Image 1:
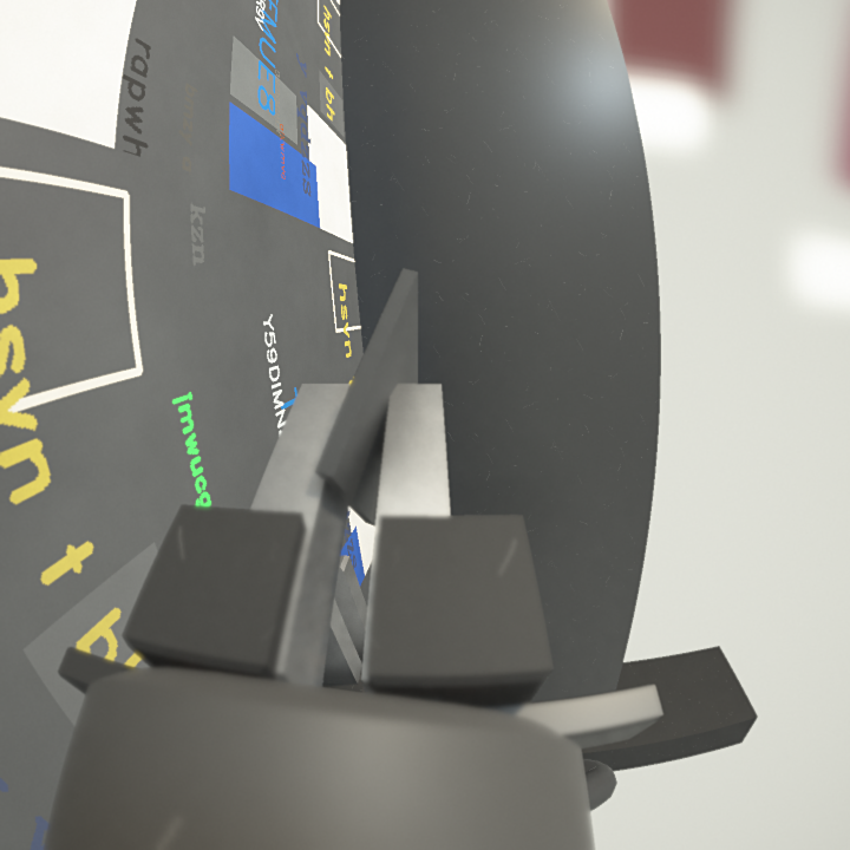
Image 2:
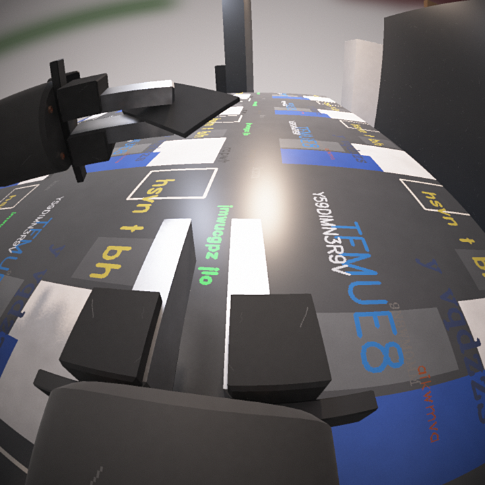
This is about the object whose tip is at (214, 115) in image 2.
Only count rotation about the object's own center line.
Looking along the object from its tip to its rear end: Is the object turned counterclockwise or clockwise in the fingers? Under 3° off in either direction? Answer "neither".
counterclockwise
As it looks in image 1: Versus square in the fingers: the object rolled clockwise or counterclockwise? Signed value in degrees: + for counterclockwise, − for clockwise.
-18
